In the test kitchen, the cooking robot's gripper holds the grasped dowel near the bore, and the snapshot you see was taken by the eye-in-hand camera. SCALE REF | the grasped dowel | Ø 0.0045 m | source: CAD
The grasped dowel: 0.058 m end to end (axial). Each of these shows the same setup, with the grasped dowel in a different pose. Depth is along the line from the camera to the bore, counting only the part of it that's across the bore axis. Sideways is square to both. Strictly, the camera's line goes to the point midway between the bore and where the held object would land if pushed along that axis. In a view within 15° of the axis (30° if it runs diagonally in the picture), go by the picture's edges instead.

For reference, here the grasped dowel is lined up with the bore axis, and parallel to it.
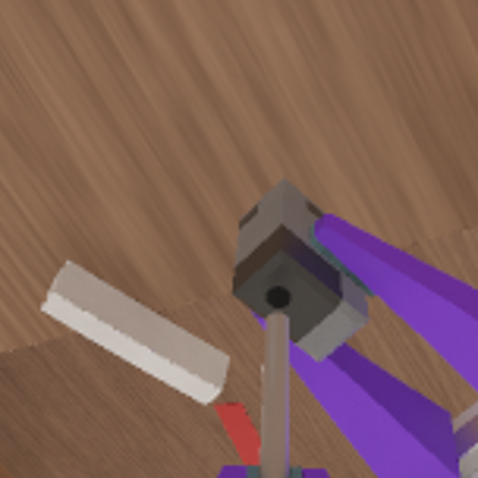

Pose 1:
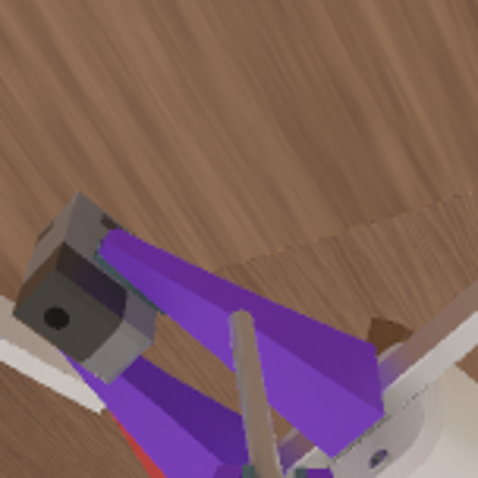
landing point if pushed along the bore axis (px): (240, 318)
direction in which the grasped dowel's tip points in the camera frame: [-0.28, -0.41, 0.87]

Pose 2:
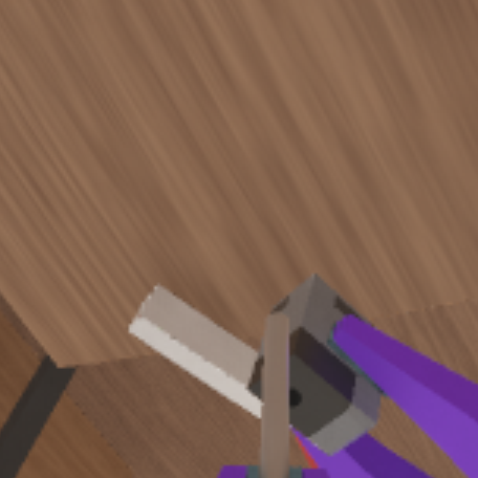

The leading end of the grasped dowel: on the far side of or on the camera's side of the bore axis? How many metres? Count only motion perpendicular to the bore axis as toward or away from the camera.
camera's side, 0.0210 m
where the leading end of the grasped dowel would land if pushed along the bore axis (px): (282, 305)
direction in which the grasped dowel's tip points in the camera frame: [-0.14, -0.40, 0.91]

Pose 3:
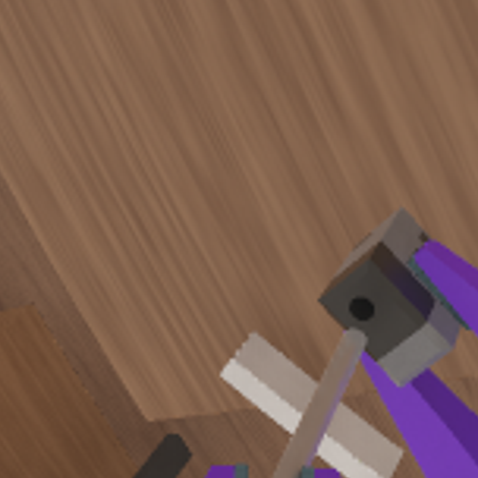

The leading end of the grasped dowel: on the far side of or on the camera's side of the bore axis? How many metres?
far side, 0.0034 m

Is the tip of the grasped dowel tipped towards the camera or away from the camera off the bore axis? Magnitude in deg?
towards, 4 deg
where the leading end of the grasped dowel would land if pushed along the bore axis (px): (361, 327)
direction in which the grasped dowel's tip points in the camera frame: [0.14, -0.32, 0.94]

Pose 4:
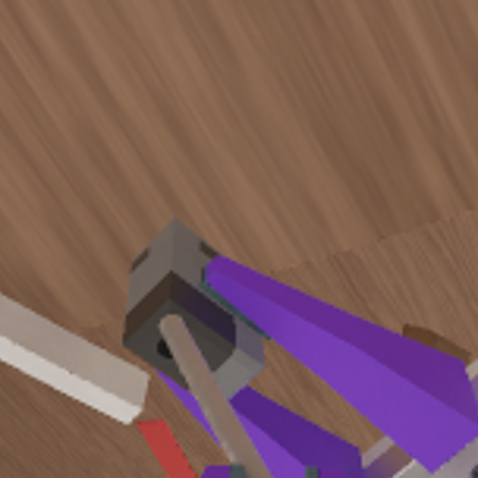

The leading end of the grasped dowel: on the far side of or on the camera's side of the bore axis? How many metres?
camera's side, 0.0060 m
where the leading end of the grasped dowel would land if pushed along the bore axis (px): (170, 320)
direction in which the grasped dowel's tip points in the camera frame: [-0.52, -0.40, 0.76]

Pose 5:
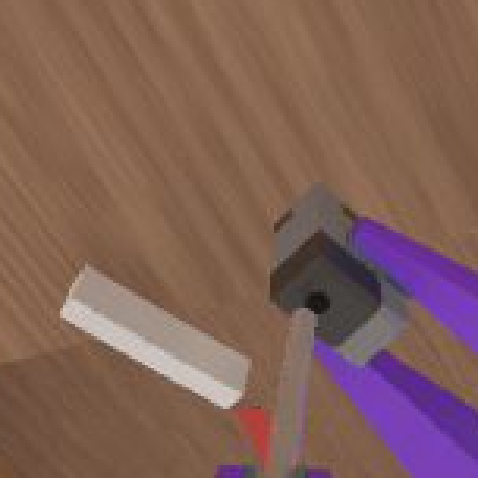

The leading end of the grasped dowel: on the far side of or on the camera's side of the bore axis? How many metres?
camera's side, 0.0003 m

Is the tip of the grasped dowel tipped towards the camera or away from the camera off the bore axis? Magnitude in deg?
towards, 2 deg
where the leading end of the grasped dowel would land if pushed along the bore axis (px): (304, 302)
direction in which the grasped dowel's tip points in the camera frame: [-0.04, -0.42, 0.91]

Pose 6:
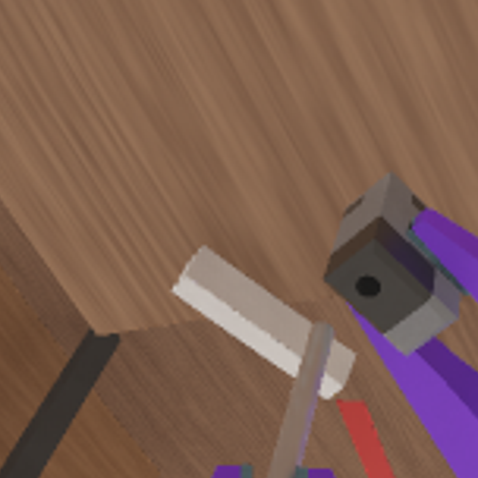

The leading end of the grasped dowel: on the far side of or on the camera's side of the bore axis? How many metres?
far side, 0.0052 m

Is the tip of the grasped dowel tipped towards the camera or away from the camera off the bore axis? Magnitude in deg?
away, 2 deg
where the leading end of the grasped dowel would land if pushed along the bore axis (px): (331, 300)
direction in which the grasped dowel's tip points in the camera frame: [0.02, -0.35, 0.94]
